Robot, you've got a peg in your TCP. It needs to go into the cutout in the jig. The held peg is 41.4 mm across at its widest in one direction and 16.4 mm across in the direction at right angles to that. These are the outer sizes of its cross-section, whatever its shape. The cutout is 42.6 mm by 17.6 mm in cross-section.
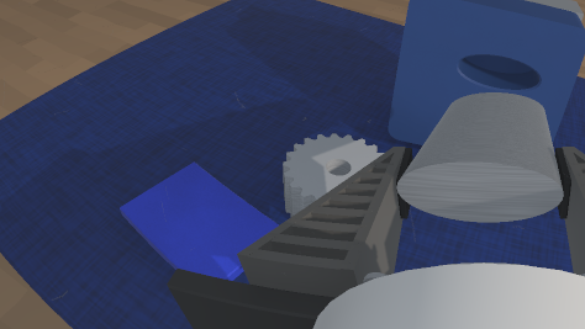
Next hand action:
Swing the peg's rear end 3° right and 18° away from the camera, pivoting on its tip. Twist it 13° clockwise, as seen from its rear end. Shift the peg 1.7 mm right and 2.2 mm away from the camera. Then guide it straight in.
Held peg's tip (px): (496, 111)
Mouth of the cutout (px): (499, 73)
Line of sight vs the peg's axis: 14°
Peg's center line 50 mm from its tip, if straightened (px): (497, 187)
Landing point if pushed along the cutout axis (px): (495, 69)
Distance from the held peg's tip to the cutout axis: 2.8 mm
